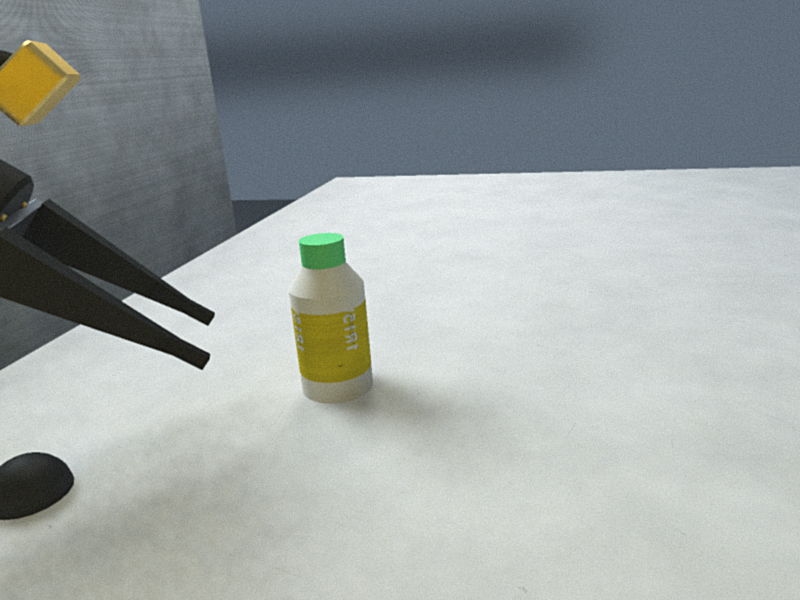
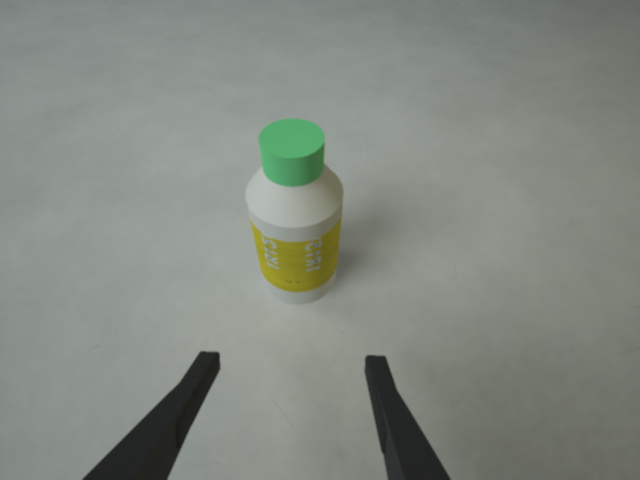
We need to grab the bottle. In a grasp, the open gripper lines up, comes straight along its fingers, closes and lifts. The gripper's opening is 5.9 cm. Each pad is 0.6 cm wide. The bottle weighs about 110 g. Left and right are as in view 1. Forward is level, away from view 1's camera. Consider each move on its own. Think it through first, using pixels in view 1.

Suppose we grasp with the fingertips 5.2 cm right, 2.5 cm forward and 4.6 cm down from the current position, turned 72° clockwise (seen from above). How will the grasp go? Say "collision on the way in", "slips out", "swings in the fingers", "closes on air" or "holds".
Open fingertips: (265, 392) and (344, 367)
Their height above the table: 0.3 cm
Way in: a finger hits the bottle at (341, 353).
Answer: collision on the way in

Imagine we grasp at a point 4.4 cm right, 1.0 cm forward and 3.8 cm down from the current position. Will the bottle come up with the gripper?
Open fingertips: (286, 361) and (293, 402)
Their height above the table: 1.1 cm
Way in: clear.
Between the pads: nothing. They close 0.8 cm short of it.
Answer: No.

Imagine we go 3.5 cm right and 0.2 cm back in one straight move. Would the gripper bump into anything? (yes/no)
Path of the gripper's tip: (209, 339) to (264, 336)
Height above the table: 4.9 cm to 4.9 cm
Nothing is in the way.
Answer: no

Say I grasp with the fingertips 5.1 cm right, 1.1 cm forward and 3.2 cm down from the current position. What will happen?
Open fingertips: (295, 353) and (302, 392)
Their height above the table: 1.7 cm
Way in: clear.
The fingers overlap it by 0.1 cm from their tips.
They only catch its edge, so the first finger pushes it aside.
Answer: A finger catches its edge, and pushes it aside.

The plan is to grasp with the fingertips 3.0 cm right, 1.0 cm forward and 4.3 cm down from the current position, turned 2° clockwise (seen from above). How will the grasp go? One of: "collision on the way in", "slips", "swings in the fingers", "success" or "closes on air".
Open fingertips: (269, 369) and (270, 411)
Their height above the table: 0.6 cm
Way in: clear.
Between the pads: nothing. They close 2.9 cm to the side of it.
Answer: closes on air

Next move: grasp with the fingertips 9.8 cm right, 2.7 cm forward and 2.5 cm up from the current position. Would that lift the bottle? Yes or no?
Open fingertips: (356, 264) and (373, 292)
Their height above the table: 7.4 cm
Way in: clear.
The fingers overlap it by 4.8 cm from their tips.
Width at the pads: 2.9 cm
Once gripped, the pads press on it head-on.
Weight: about 110 g
Center of mass: (331, 325)
The pads can hold that.
Answer: Yes

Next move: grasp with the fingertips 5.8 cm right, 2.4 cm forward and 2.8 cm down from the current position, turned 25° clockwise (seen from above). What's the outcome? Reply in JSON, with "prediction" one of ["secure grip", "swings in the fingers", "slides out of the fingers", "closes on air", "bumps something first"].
Open fingertips: (296, 378) and (325, 339)
Their height above the table: 2.0 cm
Way in: clear.
The fingers overlap it by 1.2 cm from their tips.
They meet a corner or a slope.
That's too steep for friction to hold.
Answer: {"prediction": "slides out of the fingers"}

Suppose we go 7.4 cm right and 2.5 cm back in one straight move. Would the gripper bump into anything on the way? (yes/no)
Path of the gripper's tip: (209, 339) to (322, 349)
Height above the table: 4.9 cm to 4.9 cm
After 5.9 cm, a finger hits the bottle at (292, 320).
Answer: yes
